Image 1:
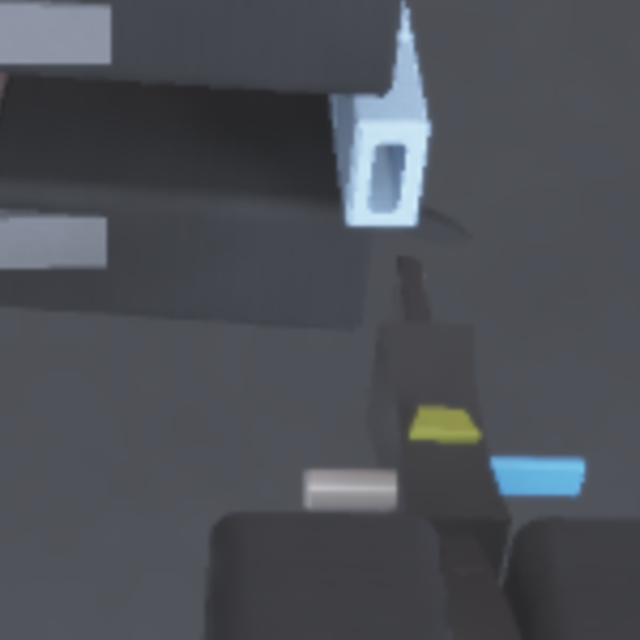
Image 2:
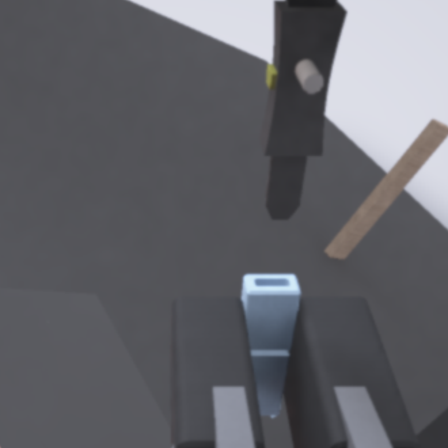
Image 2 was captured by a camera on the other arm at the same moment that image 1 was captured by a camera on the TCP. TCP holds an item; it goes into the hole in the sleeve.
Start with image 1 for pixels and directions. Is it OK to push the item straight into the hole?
Yes. It's lined up and straight, so slide it straight in.
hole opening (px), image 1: (386, 178)
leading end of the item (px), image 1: (402, 271)
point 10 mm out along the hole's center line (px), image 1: (401, 270)
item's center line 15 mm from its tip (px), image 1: (427, 433)
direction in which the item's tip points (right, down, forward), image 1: [0.02, -0.68, 0.73]
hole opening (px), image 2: (272, 282)
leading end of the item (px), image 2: (280, 218)
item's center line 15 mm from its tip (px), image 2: (295, 105)
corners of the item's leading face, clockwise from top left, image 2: (270, 216), (288, 216), (289, 219), (271, 219)
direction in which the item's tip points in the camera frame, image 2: [0.00, 0.78, 0.63]
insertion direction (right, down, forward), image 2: [0.00, 0.78, 0.63]
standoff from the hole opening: 10 mm
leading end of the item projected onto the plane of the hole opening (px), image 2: (271, 282)
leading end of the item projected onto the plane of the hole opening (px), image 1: (386, 176)

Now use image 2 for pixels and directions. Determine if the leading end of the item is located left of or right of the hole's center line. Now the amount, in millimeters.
0 mm
